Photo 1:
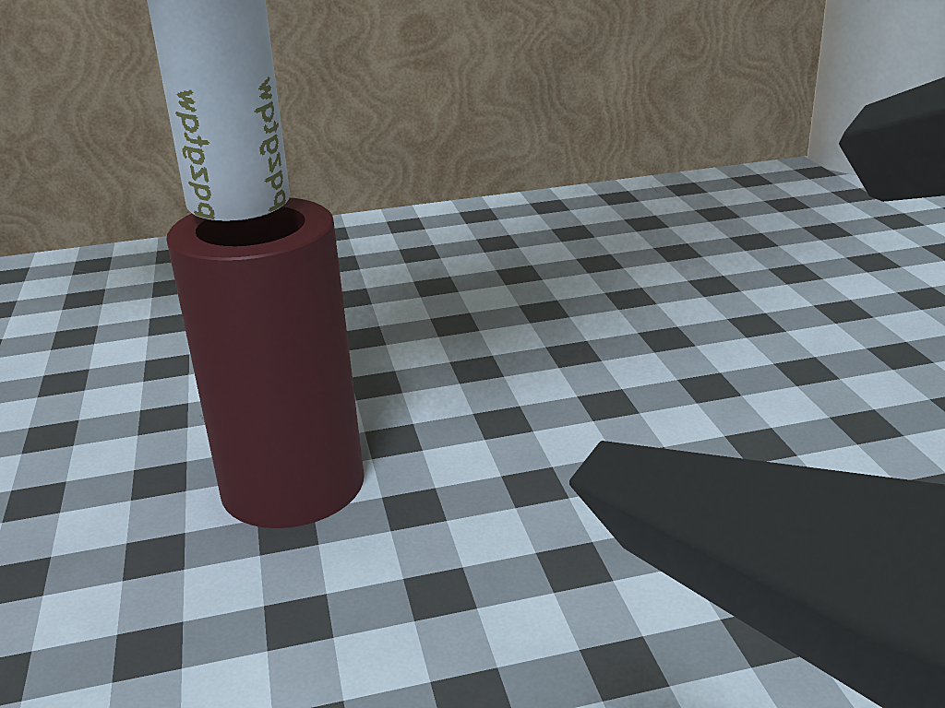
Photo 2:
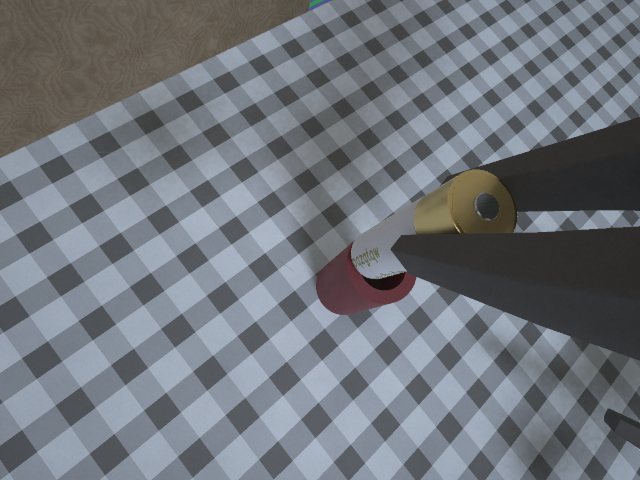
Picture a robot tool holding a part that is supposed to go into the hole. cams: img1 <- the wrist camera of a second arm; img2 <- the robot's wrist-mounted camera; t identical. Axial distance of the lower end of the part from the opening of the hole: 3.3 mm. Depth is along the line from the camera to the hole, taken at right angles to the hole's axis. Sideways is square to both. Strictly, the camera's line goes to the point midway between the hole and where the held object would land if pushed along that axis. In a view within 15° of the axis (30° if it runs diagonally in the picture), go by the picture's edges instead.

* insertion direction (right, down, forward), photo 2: [-0.22, 0.26, 0.94]
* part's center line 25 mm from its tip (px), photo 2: [401, 243]
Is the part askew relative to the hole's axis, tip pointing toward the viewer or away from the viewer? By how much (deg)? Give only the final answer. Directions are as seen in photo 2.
1° toward
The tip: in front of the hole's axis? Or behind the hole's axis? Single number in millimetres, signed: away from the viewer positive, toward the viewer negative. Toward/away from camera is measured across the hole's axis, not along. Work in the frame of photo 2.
-3
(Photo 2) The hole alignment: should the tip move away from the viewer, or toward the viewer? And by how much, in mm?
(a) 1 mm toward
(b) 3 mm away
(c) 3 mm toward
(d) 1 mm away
b
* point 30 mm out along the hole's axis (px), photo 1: [226, 75]
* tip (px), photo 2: [373, 254]
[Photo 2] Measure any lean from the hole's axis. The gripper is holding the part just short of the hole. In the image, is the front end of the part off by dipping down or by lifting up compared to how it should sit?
up
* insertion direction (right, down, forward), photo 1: [0.04, 0.87, 0.49]
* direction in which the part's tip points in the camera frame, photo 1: [0.02, 0.84, 0.55]
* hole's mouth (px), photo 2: [382, 265]
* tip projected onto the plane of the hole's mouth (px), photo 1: [241, 215]
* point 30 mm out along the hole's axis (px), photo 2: [413, 249]
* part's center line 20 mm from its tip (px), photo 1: [223, 105]
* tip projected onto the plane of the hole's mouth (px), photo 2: [371, 256]
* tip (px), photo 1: [238, 200]
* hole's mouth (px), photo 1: [250, 225]
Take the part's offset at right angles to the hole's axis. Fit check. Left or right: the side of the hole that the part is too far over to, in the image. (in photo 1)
Left
